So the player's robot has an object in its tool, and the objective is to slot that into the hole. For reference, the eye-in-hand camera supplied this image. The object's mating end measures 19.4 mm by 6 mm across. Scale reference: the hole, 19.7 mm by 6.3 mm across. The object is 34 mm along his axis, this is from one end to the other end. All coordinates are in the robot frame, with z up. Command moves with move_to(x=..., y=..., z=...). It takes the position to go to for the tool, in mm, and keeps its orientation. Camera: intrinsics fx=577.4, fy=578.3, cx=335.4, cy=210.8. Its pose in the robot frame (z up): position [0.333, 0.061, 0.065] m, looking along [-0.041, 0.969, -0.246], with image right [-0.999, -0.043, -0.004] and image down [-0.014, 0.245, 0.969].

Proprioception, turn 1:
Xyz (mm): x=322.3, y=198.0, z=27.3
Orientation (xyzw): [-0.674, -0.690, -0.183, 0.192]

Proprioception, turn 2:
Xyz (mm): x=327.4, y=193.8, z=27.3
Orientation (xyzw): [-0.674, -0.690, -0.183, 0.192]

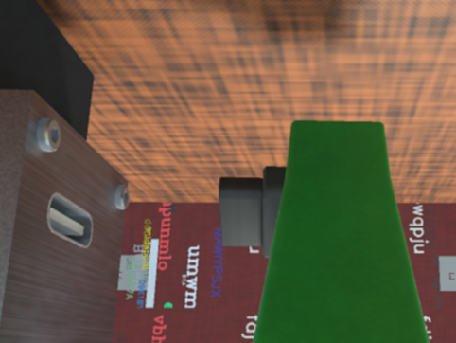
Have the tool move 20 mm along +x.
move_to(x=347.4, y=193.8, z=27.3)

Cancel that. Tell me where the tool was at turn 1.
x=322.3, y=198.0, z=27.3
